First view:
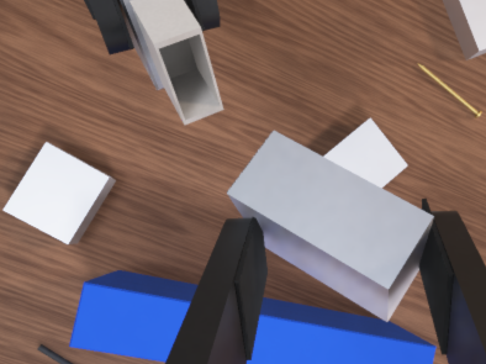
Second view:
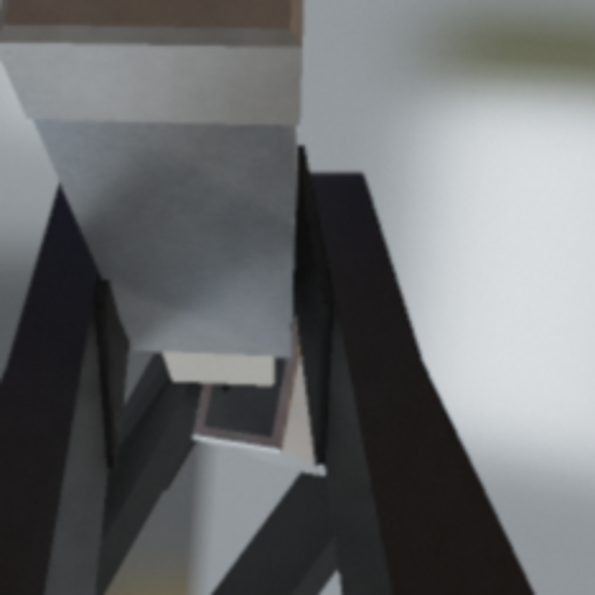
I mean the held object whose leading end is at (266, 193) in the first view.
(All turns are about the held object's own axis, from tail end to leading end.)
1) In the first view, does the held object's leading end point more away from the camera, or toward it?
away

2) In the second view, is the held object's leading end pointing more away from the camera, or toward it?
toward

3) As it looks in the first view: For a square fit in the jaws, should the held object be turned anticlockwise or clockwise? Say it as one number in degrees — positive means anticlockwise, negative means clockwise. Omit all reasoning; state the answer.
-6

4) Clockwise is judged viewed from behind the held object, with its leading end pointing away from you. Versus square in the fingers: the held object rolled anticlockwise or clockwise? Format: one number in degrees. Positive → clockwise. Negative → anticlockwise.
-6
